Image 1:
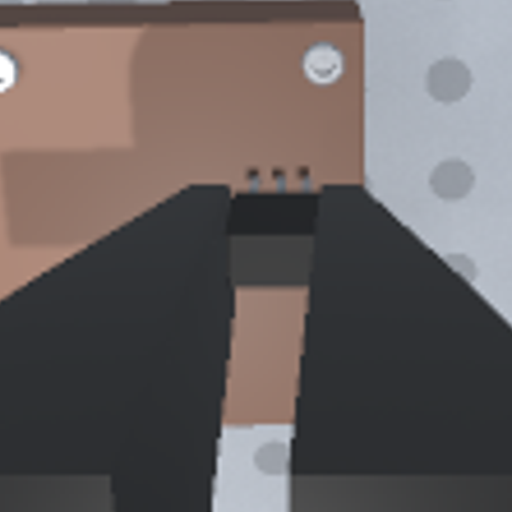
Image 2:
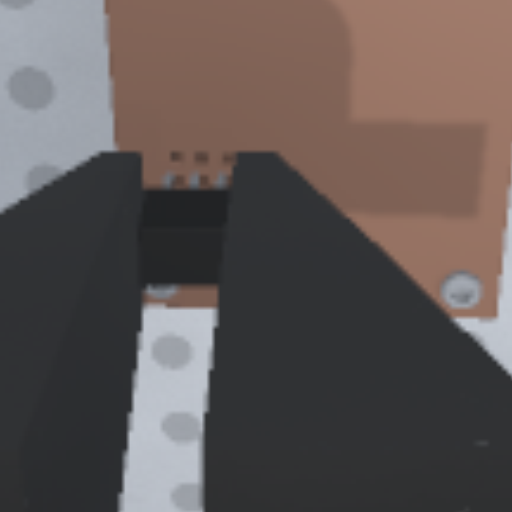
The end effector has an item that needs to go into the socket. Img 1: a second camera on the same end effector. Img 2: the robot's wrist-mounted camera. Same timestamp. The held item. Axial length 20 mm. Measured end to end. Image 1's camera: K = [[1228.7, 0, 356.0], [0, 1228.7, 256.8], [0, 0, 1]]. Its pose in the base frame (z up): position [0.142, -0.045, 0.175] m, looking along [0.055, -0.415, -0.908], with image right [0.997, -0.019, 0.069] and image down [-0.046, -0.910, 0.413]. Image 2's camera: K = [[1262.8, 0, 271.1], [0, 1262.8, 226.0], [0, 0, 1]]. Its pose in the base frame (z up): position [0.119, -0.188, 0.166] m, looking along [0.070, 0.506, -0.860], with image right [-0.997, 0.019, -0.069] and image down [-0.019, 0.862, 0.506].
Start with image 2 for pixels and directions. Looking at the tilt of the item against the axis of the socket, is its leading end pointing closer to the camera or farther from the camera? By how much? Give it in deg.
Farther, 4°

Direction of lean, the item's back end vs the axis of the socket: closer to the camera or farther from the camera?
Closer

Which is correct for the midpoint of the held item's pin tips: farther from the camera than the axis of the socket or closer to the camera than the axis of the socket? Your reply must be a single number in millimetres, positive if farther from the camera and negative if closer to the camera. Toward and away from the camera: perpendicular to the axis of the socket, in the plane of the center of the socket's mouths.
0.6

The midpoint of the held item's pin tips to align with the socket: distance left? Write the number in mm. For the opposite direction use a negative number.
-0.3

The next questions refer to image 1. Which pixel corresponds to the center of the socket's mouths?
(278, 185)

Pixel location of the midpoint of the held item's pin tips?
(281, 193)

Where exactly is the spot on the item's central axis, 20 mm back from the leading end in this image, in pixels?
(273, 261)

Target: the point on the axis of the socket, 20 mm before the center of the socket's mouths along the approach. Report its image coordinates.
(280, 243)

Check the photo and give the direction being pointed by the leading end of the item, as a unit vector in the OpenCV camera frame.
[0.00, -0.46, 0.89]

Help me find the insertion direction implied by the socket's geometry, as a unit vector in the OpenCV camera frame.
[-0.07, -0.41, 0.91]

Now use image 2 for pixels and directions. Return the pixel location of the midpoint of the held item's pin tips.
(195, 187)

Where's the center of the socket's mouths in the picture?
(202, 170)

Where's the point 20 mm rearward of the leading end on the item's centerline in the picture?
(186, 259)

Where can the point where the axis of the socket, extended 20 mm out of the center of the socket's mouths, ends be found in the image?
(183, 245)

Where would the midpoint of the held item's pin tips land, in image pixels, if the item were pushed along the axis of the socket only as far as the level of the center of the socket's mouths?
(199, 173)

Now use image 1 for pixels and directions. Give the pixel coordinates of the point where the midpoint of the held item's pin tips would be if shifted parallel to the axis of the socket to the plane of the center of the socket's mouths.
(281, 182)
